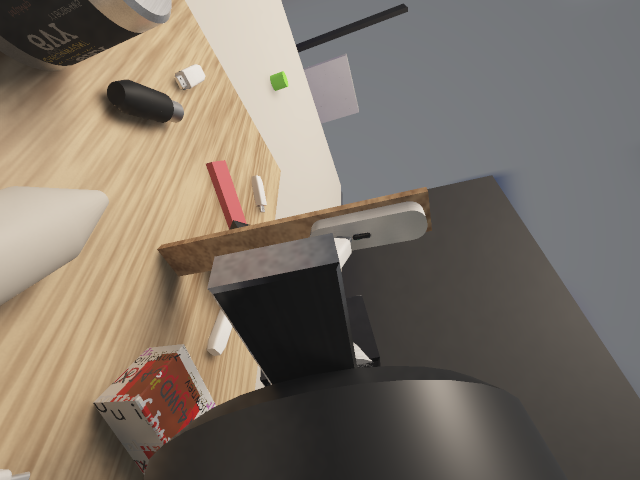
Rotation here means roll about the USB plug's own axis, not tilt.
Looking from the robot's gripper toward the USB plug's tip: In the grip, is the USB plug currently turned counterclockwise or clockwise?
Counterclockwise

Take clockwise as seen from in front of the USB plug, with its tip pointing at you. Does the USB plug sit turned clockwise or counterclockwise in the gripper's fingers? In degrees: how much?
Clockwise, 6 deg
